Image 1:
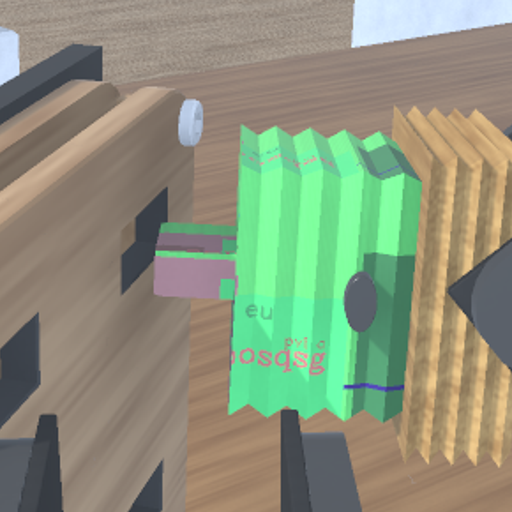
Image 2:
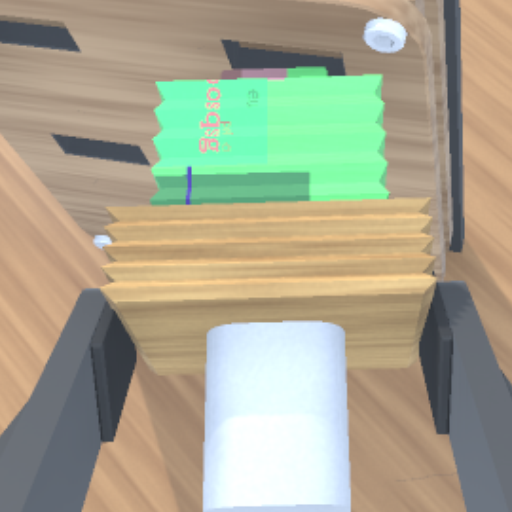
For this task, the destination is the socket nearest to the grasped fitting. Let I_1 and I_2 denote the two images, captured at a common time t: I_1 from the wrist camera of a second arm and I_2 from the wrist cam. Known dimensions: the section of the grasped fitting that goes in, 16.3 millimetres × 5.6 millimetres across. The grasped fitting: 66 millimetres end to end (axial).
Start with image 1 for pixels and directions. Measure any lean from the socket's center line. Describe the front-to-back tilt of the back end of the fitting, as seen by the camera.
Leaning away from the camera
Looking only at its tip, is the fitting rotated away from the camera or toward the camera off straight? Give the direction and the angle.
Toward the camera, 13.6°
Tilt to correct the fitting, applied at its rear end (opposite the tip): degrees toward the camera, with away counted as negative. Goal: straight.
13.6°
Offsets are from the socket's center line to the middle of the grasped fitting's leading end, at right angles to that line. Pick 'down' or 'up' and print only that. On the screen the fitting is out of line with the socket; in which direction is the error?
down
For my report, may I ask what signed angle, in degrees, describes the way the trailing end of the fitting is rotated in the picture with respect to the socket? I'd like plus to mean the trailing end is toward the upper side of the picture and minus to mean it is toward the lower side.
+4.1°
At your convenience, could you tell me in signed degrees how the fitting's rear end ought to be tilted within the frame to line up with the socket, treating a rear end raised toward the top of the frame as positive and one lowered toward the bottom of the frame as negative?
-4.1°
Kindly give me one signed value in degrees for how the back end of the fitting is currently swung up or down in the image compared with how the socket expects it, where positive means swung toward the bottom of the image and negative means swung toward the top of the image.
-4.1°
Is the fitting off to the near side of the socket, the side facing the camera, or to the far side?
near
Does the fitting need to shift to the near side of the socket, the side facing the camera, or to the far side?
far
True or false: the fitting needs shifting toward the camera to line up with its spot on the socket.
False
